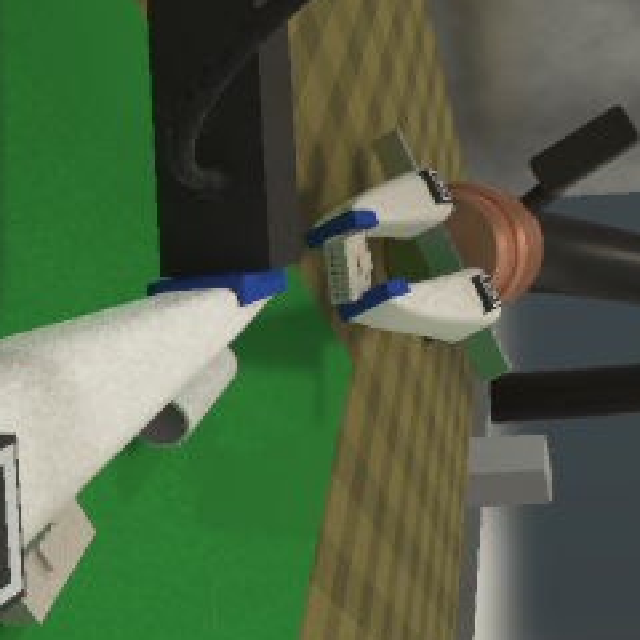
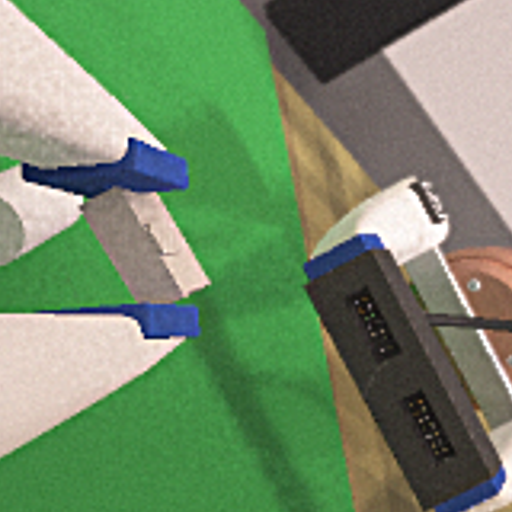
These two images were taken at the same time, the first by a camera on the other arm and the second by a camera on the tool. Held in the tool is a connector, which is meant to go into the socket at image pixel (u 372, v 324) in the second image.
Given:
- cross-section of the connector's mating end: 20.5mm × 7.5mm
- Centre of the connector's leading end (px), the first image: (337, 272)
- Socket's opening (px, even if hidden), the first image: (253, 183)
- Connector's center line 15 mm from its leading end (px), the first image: (356, 261)
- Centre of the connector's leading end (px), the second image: (166, 245)
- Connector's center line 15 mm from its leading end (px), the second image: (132, 251)
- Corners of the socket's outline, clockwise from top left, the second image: (341, 297), (366, 284), (402, 352), (377, 365)
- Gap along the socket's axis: 68.2 mm
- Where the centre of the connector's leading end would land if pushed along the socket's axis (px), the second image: (299, 247)
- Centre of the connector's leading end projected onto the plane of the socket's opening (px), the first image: (226, 308)

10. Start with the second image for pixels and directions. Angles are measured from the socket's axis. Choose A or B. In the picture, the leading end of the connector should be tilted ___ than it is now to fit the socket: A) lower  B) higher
A

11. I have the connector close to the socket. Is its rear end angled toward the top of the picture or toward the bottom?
Bottom

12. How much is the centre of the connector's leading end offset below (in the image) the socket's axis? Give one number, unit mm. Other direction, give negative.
-23.2

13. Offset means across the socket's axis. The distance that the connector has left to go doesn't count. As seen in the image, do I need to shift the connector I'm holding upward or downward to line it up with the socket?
downward

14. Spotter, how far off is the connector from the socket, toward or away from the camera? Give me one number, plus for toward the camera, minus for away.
-17.2 mm

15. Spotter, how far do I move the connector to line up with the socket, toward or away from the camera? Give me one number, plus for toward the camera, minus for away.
+17.2 mm

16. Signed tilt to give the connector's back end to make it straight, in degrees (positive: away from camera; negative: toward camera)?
+7°

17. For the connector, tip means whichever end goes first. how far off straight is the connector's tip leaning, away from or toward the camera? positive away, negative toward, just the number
+7°

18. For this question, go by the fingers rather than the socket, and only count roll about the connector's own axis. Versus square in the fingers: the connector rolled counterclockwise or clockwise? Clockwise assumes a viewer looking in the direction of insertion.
Counterclockwise
